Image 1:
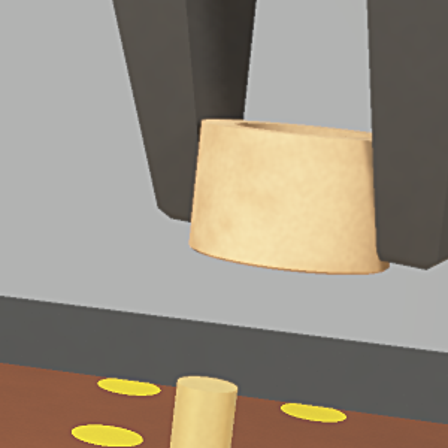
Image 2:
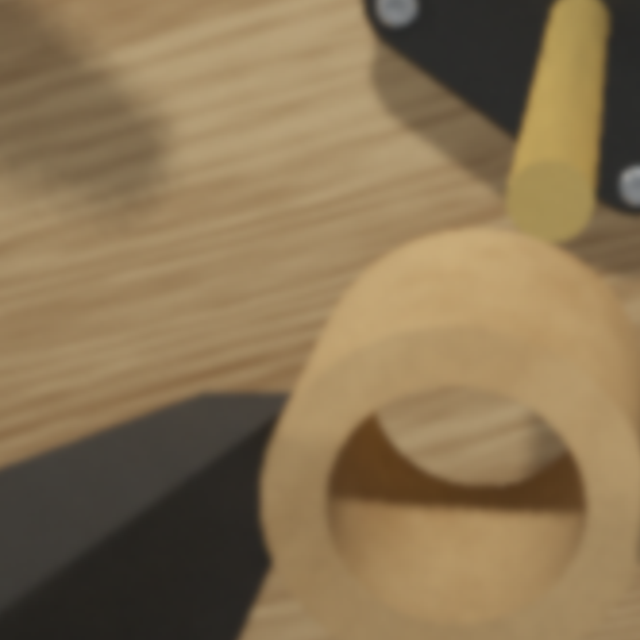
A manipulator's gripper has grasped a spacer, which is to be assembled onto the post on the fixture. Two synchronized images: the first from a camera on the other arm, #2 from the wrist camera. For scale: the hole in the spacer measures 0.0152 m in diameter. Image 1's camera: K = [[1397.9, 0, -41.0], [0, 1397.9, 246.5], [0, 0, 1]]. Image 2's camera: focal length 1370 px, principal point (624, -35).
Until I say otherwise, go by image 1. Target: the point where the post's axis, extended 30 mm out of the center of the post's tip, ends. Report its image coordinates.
(237, 123)
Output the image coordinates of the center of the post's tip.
(207, 384)
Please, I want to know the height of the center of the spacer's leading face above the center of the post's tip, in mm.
15
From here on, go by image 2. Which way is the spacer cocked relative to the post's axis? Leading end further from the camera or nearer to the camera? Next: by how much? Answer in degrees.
0.0 degrees
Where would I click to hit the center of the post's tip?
(549, 201)
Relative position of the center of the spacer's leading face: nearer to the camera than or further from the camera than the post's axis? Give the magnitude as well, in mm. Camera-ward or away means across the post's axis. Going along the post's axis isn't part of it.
8 mm further
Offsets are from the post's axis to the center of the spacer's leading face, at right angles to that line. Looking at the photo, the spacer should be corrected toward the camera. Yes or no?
Yes
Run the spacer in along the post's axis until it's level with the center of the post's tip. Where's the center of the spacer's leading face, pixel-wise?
(502, 289)
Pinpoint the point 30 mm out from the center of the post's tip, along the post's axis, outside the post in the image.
(518, 391)
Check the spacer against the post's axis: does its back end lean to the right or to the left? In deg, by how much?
0.4 degrees right
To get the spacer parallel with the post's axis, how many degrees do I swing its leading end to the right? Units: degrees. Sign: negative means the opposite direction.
0.4
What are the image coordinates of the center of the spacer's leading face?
(481, 383)
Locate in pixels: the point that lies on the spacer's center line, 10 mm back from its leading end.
(465, 463)
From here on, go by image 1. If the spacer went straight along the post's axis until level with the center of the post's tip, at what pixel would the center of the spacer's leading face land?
(271, 384)
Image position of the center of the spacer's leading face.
(287, 256)
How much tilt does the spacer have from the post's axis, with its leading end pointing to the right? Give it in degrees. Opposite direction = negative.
0.3
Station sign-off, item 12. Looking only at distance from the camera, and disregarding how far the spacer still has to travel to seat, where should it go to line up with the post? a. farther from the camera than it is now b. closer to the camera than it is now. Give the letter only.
b
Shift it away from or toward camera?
Toward
